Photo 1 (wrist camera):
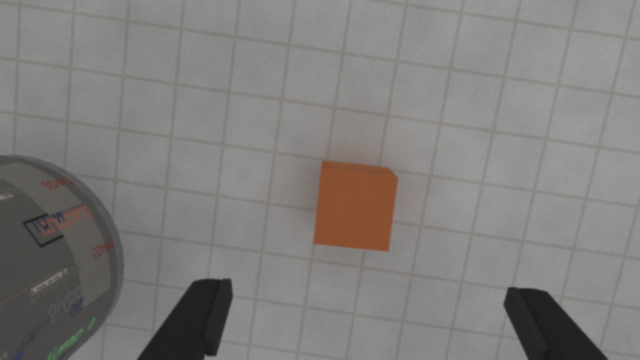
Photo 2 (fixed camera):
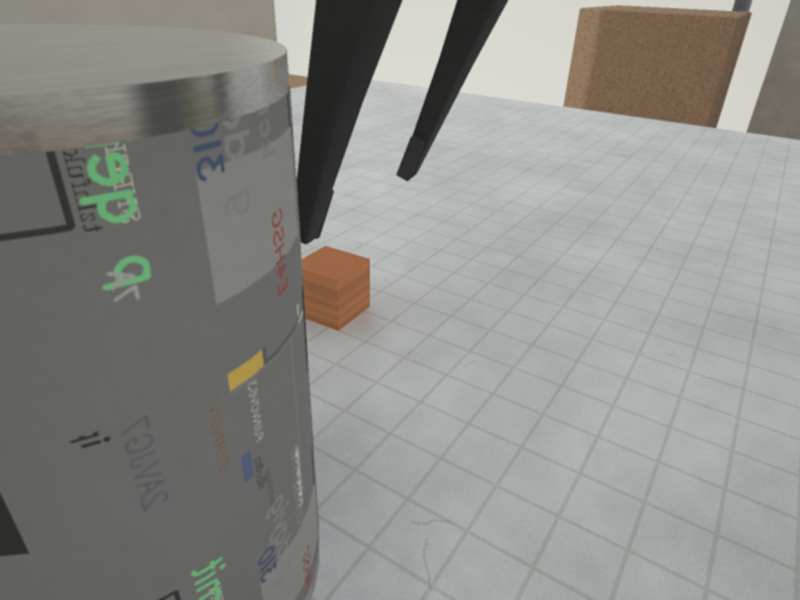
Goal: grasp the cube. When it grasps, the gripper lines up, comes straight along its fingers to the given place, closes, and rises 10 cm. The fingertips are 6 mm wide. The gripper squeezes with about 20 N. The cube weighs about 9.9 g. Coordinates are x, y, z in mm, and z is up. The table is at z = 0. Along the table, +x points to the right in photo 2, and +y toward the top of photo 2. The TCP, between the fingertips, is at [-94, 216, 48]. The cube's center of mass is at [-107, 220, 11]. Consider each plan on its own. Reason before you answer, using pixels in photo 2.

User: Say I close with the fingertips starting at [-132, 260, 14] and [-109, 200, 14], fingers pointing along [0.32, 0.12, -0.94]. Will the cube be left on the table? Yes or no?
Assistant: Open fingertips: [286, 238] and [320, 306]
Their height above the table: 14 mm
Way in: clear.
The fingers overlap it by 10 mm from their tips.
They meet a corner or a slope.
That's too steep for friction to hold.
Answer: Yes

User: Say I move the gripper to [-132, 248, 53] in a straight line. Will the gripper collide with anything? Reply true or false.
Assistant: Path of the gripper's tip: [362, 202] to [273, 161]
Height above the table: 48 mm to 53 mm
Nothing is in the way.
Answer: false

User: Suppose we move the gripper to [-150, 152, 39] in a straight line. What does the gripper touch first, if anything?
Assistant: Path of the gripper's tip: [362, 202] to [141, 313]
Height above the table: 48 mm to 39 mm
After 30 mm, a finger hits the can at [206, 30].
Answer: The can

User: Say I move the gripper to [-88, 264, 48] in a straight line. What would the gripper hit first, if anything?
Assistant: Path of the gripper's tip: [362, 202] to [382, 163]
Height above the table: 48 mm to 48 mm
Nothing is in the way.
Answer: Nothing

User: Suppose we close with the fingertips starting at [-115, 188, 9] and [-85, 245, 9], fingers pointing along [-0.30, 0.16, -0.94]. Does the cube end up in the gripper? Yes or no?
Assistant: Open fingertips: [300, 334] and [387, 264]
Their height above the table: 9 mm
Way in: clear.
The fingers overlap it by 13 mm from their tips.
Width at the pads: 21 mm
Once gripped, the pads press on it head-on.
Weight: about 9.9 g
Center of mass: [331, 287]
The pads can hold that.
Answer: Yes
